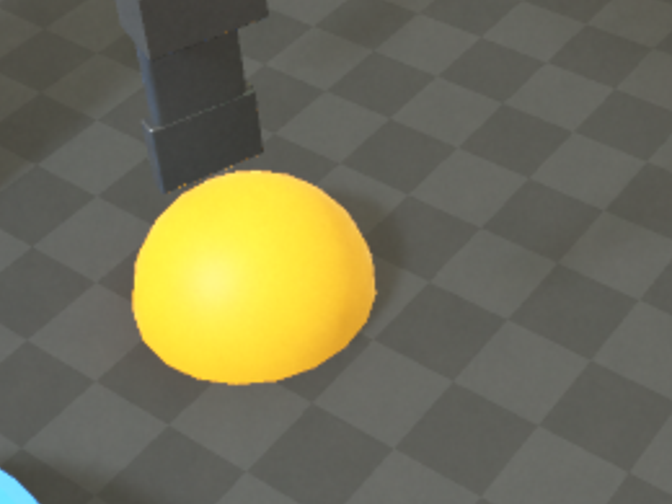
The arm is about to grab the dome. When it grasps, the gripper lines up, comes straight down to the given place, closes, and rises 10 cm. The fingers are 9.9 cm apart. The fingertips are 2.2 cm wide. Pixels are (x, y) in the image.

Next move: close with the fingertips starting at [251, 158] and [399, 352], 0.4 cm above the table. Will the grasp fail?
No.
